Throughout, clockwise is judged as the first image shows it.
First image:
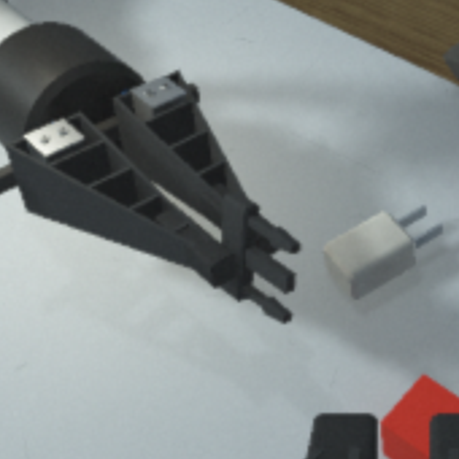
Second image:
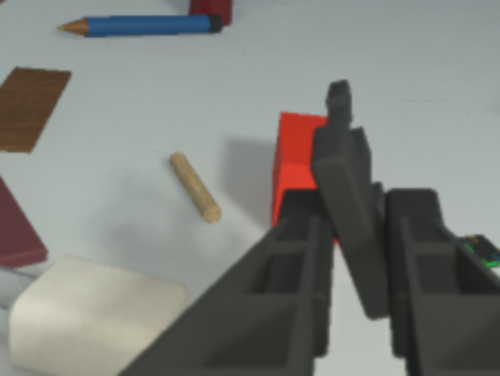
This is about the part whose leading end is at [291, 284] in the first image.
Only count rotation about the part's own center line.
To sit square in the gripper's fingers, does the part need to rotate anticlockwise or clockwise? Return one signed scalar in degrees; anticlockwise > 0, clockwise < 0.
16.1

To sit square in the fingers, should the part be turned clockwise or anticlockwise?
Anticlockwise
